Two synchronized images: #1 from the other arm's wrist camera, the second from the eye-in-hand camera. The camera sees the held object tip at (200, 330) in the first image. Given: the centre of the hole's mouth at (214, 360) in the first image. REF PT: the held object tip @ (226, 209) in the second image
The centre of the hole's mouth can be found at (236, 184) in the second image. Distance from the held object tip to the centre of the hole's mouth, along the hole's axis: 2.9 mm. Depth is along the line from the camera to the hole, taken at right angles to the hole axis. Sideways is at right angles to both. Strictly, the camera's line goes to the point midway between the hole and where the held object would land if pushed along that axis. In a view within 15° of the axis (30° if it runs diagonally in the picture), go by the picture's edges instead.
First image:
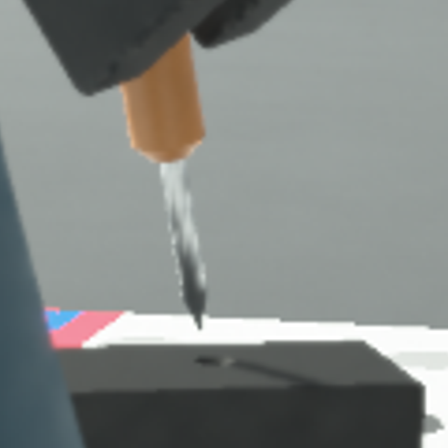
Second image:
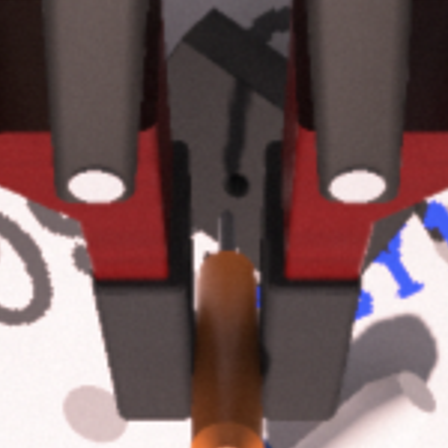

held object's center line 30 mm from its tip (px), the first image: (157, 74)
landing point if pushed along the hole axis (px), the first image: (200, 355)
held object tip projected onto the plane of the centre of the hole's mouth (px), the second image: (231, 202)
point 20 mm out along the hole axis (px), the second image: (203, 238)
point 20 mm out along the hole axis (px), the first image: (217, 182)
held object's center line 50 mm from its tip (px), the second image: (226, 383)
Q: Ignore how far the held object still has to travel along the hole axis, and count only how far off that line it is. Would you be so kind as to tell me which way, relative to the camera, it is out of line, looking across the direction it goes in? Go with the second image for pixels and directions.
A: Away from the camera
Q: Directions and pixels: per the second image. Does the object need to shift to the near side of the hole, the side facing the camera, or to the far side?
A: near
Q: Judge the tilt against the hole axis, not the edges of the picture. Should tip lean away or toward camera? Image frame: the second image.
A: toward
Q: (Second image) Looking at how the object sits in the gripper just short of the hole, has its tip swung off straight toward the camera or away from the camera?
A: Its tip has swung 7° away from the camera.
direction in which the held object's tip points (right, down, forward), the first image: [0.13, 0.94, 0.30]
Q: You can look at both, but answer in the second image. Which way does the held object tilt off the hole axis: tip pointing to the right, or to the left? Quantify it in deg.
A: left, 12 degrees
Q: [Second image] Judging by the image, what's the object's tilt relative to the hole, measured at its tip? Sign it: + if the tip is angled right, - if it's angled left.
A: -12°
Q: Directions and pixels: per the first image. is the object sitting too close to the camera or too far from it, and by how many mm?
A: too far from the camera, 2.9 mm
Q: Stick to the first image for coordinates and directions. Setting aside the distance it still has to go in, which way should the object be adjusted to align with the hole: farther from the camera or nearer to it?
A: Nearer
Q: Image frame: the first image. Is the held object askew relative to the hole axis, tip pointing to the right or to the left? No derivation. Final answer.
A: right
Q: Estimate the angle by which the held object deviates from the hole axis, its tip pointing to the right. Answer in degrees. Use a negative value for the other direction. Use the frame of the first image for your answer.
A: 10
